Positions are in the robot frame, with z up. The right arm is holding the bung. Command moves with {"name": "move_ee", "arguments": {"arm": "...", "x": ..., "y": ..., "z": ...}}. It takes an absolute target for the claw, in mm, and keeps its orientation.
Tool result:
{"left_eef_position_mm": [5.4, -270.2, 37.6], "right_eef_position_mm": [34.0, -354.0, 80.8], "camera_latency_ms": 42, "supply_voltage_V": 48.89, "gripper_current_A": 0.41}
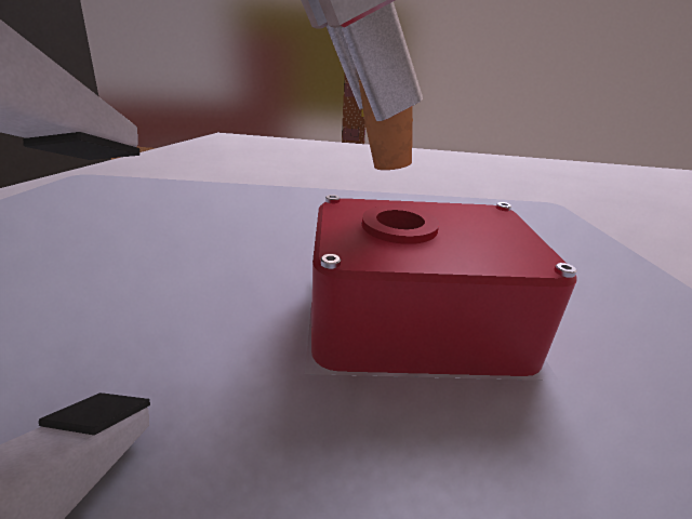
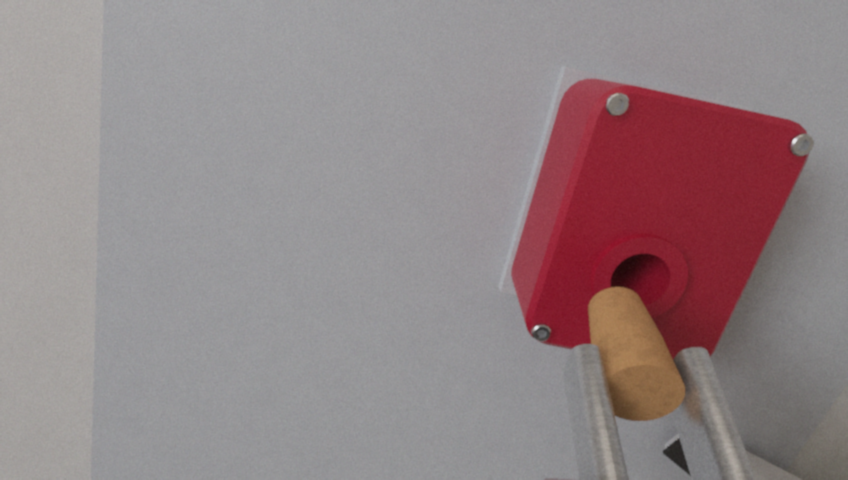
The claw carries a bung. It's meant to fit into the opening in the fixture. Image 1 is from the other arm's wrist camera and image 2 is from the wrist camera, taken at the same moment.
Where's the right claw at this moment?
[34.0, -354.0, 80.8]
